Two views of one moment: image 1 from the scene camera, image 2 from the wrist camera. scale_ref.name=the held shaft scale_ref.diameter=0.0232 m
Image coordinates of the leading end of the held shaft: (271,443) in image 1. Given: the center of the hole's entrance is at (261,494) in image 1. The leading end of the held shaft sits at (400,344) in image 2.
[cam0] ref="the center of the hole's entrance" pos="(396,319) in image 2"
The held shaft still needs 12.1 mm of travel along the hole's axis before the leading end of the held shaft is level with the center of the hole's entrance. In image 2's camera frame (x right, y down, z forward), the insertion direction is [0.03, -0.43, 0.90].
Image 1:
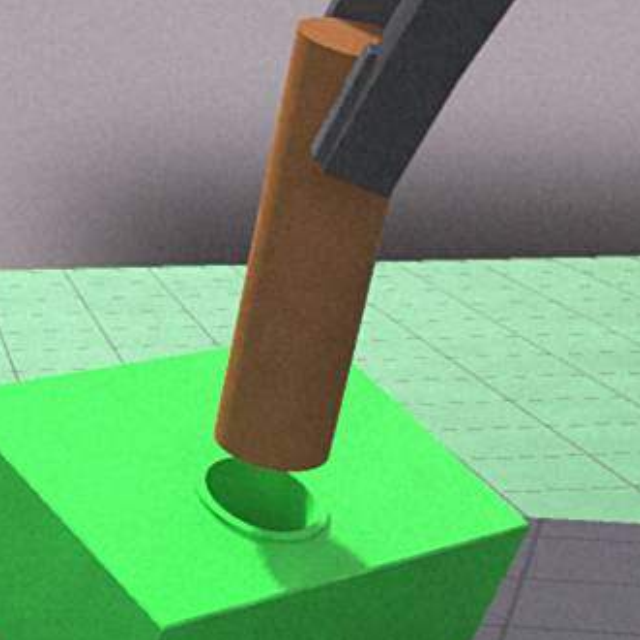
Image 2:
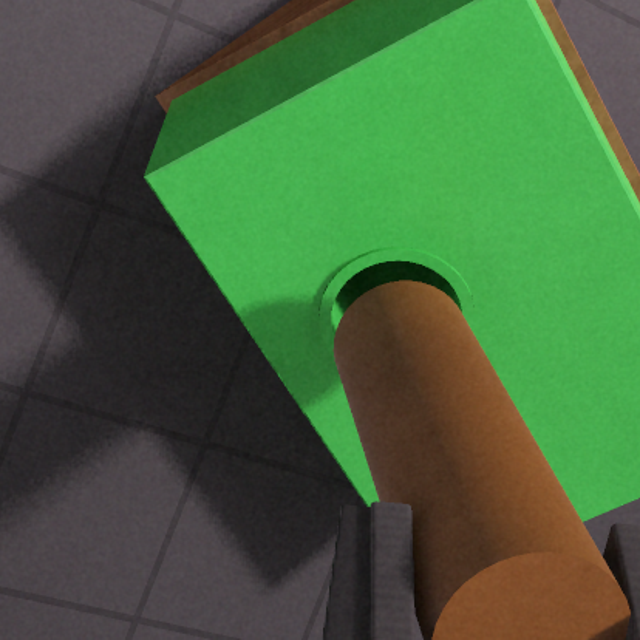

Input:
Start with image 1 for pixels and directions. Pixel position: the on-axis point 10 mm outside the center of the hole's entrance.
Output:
(277,454)

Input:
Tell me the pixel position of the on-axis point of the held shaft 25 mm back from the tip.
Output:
(297,326)

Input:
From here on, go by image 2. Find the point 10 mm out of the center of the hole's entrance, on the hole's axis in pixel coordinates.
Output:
(398,347)

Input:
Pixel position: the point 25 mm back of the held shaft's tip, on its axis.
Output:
(430,412)

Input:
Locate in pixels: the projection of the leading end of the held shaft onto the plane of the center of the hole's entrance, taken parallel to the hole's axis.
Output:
(398,309)

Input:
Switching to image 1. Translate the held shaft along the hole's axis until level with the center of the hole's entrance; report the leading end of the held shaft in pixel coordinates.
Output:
(251,491)

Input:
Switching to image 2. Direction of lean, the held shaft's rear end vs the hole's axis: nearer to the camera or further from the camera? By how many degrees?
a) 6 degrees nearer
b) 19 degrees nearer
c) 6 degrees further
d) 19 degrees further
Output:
a

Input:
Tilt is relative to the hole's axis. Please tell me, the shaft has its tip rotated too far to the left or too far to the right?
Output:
Too far to the left.

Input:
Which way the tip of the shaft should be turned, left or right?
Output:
It should be turned to the right.

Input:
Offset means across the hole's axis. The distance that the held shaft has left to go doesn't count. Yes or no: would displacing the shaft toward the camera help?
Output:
No

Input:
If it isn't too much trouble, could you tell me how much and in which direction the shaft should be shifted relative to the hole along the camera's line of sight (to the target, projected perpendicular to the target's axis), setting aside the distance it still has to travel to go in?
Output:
2.0 mm away from the camera

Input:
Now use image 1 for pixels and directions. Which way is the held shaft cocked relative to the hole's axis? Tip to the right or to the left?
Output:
Right

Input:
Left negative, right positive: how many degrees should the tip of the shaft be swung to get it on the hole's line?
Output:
-9°
